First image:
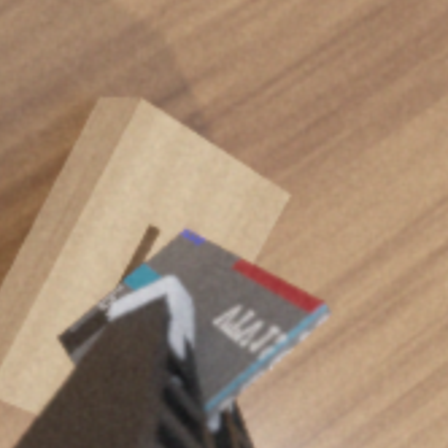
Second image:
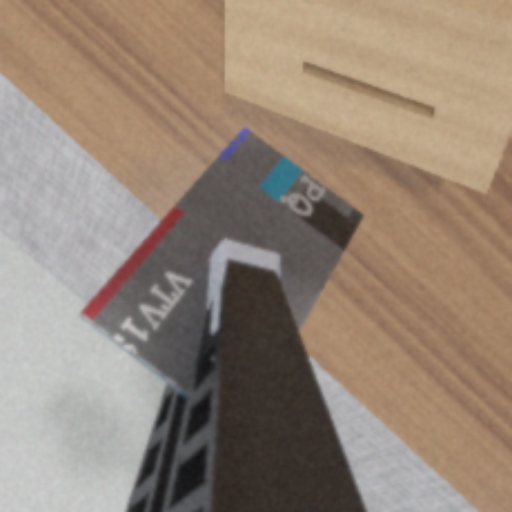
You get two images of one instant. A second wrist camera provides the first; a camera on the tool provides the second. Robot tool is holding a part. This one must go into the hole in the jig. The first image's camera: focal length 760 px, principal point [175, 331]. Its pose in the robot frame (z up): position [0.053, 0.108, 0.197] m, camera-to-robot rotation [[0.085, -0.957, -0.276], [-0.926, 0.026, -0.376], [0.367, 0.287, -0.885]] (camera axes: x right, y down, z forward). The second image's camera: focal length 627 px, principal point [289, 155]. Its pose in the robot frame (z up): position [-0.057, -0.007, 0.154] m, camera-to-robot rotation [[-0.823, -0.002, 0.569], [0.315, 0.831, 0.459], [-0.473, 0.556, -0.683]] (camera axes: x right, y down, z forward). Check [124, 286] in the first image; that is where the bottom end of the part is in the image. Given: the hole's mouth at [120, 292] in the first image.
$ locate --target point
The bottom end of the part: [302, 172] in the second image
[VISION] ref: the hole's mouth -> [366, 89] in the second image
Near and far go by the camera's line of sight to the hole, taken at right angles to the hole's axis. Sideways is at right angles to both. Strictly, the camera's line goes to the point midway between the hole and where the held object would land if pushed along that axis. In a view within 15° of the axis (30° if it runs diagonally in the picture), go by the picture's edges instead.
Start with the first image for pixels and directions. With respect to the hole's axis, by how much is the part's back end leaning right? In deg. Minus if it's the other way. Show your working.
Tip at [124, 286]
50 mm back along its center line: [222, 377]
If it were straight, that would be at [237, 371]
The difference has a component of 14.1 px left
At about 6.69 px/mm, that's 14.1 / 6.69 = 2.1 mm
Its back end leans asin(2.1 / 50) = 2° that way, so its tip points right
=> -2

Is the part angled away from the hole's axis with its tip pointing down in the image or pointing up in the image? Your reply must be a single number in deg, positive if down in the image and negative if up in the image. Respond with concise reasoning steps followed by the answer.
Tip at [124, 286]
50 mm back along its center line: [222, 377]
If it were straight, that would be at [237, 371]
The difference has a component of 4.1 px down in the image
At about 6.83 px/mm, that's 4.1 / 6.83 = 0.6 mm
Its back end leans asin(0.6 / 50) = 1° that way, so its tip points up in the image
=> -1

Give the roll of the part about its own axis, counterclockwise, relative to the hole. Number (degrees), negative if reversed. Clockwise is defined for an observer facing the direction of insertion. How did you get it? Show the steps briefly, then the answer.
Across its tip, its midline runs from [59, 340] to [188, 232]
Matched to the hole, that would run from [84, 358] to [165, 211]
So it's rolled about 22° clockwise
=> -22

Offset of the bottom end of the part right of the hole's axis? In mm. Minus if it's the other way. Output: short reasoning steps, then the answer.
Tip at [124, 286], hole at [120, 292]
Gap along the axis ≈ 24.3 mm
Pushed straight in, it lands at [91, 260]
Its miss has a component of 28.3 px left
Scale that way ≈ 4.26 px/mm
Offset = 28.3 / 4.26 = 6.6 mm
=> -6.6

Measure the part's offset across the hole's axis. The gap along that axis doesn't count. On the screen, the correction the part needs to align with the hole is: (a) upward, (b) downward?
(b) downward

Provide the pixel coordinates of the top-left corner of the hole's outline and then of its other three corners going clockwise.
[149, 223], [161, 230], [91, 359], [79, 354]

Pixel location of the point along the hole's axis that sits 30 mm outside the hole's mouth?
[167, 329]

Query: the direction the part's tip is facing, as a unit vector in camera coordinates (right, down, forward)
[-0.33, -0.30, 0.89]

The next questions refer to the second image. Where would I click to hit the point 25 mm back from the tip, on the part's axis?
[247, 250]

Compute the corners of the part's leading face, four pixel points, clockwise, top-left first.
[244, 125], [364, 214], [359, 219], [241, 131]

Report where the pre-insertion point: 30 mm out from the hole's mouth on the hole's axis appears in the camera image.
[308, 160]

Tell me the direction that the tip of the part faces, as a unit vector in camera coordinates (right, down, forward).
[0.45, -0.59, 0.67]

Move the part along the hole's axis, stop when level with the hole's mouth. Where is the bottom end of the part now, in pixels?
[347, 116]
